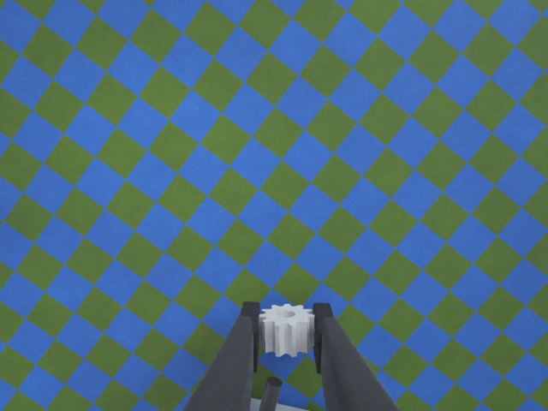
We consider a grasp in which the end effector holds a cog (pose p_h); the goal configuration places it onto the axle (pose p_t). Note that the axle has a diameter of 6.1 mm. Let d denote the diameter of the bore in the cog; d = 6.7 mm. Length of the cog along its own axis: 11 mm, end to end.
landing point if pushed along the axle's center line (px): (278,376)

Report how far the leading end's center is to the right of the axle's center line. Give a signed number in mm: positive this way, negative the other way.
1.0

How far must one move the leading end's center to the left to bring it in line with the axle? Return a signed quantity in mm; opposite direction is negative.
1.0
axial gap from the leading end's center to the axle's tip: 14.1 mm
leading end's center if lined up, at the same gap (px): (283,347)
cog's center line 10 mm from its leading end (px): (286,317)
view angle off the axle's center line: 58 deg

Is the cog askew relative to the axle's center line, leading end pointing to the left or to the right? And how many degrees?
15 deg right

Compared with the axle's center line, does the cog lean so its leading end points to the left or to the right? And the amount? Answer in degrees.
15 deg right

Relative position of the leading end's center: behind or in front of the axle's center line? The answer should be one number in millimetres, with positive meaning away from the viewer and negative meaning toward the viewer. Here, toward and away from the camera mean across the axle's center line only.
3.7

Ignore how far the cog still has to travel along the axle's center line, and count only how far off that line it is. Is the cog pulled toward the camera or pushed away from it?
pushed
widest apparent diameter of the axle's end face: 16 px
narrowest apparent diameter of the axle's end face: 9 px
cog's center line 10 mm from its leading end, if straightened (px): (293,318)
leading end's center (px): (287,343)
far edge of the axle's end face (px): (275,377)
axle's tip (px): (274,381)
